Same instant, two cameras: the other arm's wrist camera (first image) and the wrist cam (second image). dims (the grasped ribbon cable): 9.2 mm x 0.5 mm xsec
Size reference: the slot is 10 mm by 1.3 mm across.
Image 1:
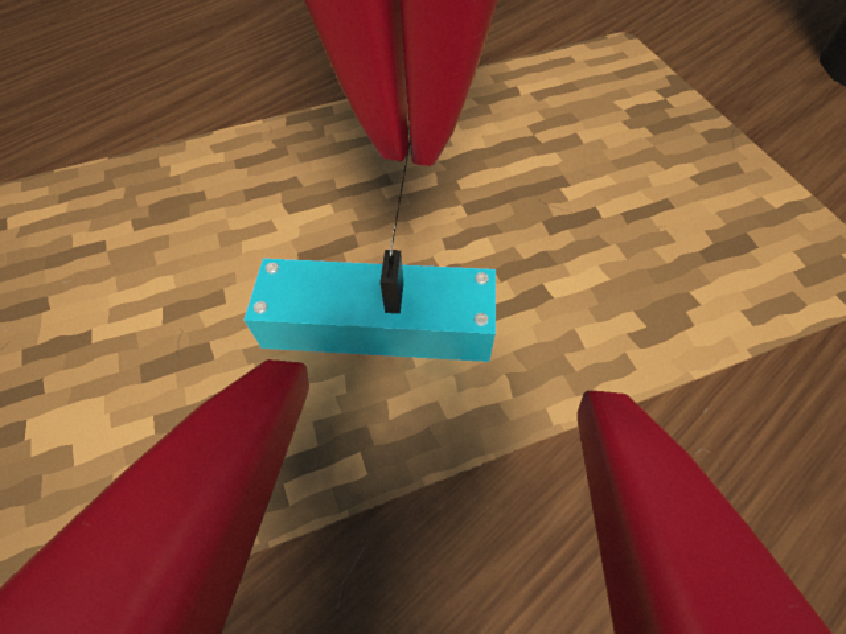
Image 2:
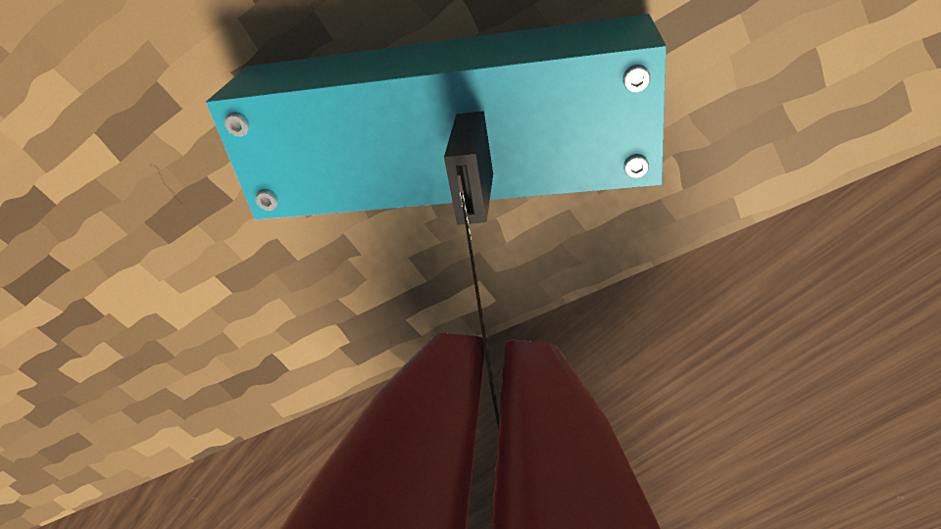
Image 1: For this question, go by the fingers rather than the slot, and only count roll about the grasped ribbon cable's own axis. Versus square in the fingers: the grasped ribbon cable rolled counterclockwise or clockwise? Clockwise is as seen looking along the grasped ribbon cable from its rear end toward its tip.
counterclockwise
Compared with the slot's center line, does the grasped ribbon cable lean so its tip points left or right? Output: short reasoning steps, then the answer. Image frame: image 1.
Tip at [390, 252]
30 mm back along its center line: [401, 189]
If it were straight, that would be at [383, 187]
The difference has a component of 18.0 px right
At about 3.37 px/mm, that's 18.0 / 3.37 = 5.3 mm
Its rear end leans asin(5.3 / 30) = 10° that way, so its tip points left
Answer: left
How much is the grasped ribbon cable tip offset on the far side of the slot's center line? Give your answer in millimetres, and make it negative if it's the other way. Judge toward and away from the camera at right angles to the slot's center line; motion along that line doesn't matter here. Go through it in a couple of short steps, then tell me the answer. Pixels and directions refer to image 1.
Image 1: tip at [390, 252], slot at [390, 265]
Image 2: tip at [461, 188], slot at [465, 190]
Let g be the gap along the axis, d the offset away from image 1's camera, and s the offset to the right in image 1
s ≈ 0.6 mm
In image 1 it looks 4.6 mm out along the axis: 0.62 g + 0.79 d = 4.6
In image 2 it looks -0.2 mm out along the axis: 0.5 g - 0.74 d - 0.44 s = -0.2
Solving: g = 4.0 mm, d = 2.6 mm
Answer: 2.6
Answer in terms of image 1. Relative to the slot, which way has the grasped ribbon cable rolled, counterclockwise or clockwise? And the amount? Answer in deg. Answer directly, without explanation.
0°
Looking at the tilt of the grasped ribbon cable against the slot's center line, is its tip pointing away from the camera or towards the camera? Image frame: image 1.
away
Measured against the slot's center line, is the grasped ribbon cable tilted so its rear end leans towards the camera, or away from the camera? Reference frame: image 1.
towards
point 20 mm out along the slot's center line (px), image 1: [385, 227]
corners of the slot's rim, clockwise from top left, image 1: [390, 254], [393, 254], [390, 277], [387, 277]
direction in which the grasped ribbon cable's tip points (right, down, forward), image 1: [-0.16, 0.51, 0.84]
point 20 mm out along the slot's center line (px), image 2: [453, 251]
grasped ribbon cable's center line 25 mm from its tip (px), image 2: [473, 267]
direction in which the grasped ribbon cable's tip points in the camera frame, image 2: [-0.08, -0.56, 0.82]
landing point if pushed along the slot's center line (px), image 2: [463, 177]
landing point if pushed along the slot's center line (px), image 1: [391, 259]
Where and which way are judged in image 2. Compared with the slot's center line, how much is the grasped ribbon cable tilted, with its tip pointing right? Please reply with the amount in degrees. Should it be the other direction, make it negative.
-10
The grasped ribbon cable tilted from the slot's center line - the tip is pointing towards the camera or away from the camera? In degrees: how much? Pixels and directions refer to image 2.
4° away
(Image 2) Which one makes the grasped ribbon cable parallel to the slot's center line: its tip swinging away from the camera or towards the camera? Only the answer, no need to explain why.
towards
